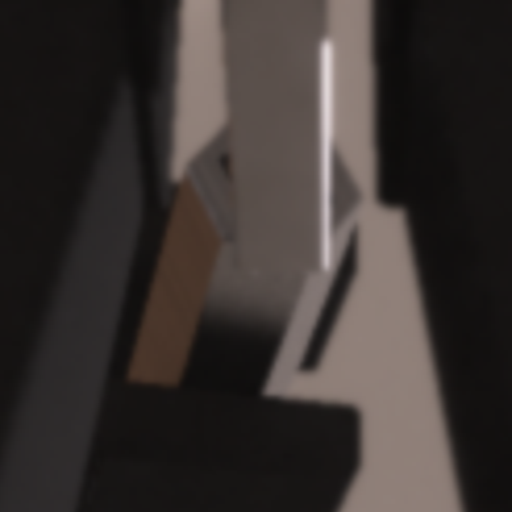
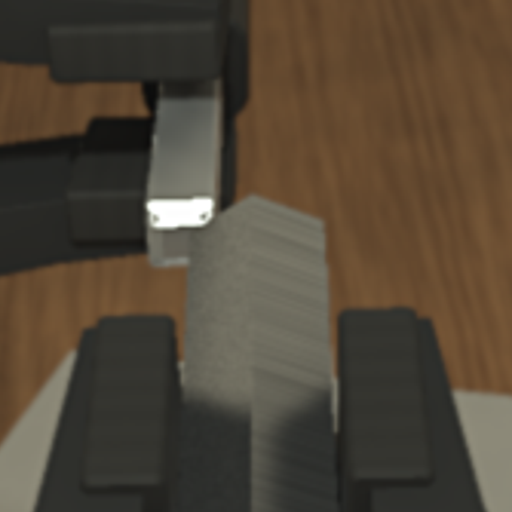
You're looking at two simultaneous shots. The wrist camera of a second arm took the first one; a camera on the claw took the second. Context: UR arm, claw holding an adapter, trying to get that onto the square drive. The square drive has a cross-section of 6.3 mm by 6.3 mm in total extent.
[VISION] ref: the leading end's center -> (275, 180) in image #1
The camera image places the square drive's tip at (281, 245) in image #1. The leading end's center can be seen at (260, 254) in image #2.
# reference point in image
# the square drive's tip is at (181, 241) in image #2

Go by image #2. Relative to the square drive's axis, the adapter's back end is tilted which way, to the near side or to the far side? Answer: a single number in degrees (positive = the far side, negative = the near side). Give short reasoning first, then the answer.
Leading end at (260, 254)
30 mm back along its center line: (261, 502)
If it were straight, that would be at (263, 439)
The difference has a component of 67.7 px to the far side
At about 11.0 px/mm, that's 67.7 / 11.0 = 6.2 mm
Its back end leans asin(6.2 / 30) = 12° that way, so its leading end points to the near side
Final answer: 12

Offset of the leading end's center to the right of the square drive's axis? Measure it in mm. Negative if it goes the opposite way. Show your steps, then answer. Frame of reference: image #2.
Leading end at (260, 254), square drive at (181, 241)
Gap along the axis ≈ 2.2 mm
Pushed straight on, it lands at (259, 243)
Its miss has a component of 78.6 px right
Scale that way ≈ 11.02 px/mm
Offset = 78.6 / 11.02 = 7.1 mm
Final answer: 7.1

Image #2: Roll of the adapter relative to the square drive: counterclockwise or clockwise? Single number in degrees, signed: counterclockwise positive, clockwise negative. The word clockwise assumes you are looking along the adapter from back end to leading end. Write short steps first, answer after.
Across its leading end, its midline runs from (194, 231) to (324, 277)
Matched to the square drive, that would run from (188, 256) to (331, 252)
So it's rolled about 26° clockwise
Final answer: -26
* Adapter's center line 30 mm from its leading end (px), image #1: (209, 381)
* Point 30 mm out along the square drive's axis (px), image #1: (286, 444)
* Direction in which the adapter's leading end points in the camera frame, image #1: [0.20, -0.63, -0.75]
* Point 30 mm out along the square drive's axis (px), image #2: (167, 420)
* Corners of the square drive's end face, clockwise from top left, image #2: (150, 216), (208, 214), (211, 265), (154, 268)
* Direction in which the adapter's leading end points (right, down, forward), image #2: [0.00, -0.73, 0.68]
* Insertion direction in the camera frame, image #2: [0.00, -0.58, 0.82]
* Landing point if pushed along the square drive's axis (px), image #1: (275, 163)

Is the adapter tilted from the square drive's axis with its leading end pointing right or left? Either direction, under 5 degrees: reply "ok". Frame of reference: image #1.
Right

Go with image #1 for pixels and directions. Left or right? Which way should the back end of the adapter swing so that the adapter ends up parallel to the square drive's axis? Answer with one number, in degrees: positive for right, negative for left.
12

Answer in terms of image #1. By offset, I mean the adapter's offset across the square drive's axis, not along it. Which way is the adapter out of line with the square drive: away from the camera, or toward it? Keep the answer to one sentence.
It is out of line away from the camera.

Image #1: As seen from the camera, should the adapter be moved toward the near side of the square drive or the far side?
near
